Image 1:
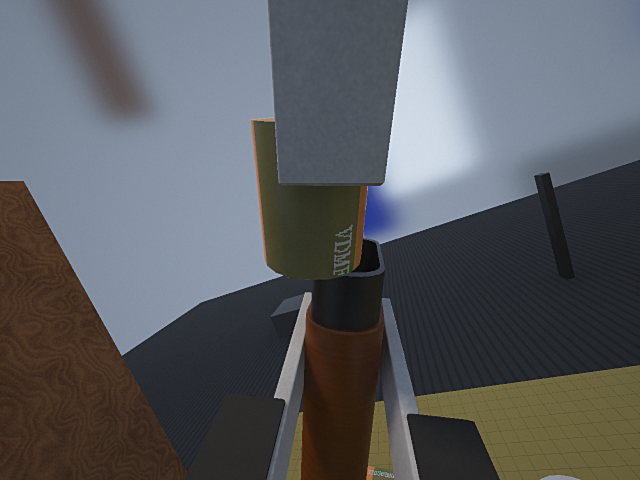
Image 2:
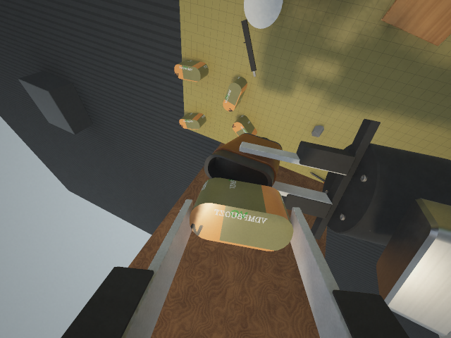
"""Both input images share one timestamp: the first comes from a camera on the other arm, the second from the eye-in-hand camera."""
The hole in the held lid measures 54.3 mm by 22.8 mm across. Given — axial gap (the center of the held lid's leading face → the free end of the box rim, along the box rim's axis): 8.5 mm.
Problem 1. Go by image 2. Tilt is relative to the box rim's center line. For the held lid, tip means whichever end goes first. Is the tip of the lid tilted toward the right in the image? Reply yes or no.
no
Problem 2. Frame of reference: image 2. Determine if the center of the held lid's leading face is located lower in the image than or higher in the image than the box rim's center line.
Lower
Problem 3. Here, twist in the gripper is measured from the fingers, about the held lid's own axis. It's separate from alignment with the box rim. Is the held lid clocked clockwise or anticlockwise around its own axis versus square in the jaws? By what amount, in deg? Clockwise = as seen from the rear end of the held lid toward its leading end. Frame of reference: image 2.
7 degrees clockwise
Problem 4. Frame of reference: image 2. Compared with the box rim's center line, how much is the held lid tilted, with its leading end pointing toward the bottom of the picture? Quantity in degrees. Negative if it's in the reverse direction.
-3
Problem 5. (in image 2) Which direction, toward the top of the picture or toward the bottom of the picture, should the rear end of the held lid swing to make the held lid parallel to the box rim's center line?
Up
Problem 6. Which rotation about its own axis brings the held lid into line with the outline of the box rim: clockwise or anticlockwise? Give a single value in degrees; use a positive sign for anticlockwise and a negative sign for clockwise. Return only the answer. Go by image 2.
-6
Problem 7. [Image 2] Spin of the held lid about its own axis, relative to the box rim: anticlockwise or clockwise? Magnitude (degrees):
6 degrees anticlockwise
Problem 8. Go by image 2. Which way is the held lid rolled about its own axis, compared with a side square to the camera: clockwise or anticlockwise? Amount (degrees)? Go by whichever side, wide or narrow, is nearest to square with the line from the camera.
9 degrees clockwise
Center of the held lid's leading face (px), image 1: (318, 229)
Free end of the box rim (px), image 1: (351, 251)
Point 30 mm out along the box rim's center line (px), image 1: (357, 163)
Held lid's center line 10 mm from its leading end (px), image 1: (318, 200)
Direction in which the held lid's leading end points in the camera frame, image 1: [-0.01, 0.88, 0.47]
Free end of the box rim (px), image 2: (236, 175)
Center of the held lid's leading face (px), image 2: (241, 197)
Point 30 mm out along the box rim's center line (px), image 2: (222, 193)
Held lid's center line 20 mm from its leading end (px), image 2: (240, 214)
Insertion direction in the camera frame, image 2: [0.33, -0.34, 0.88]
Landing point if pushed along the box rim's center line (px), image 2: (244, 192)
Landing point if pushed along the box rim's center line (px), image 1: (317, 255)
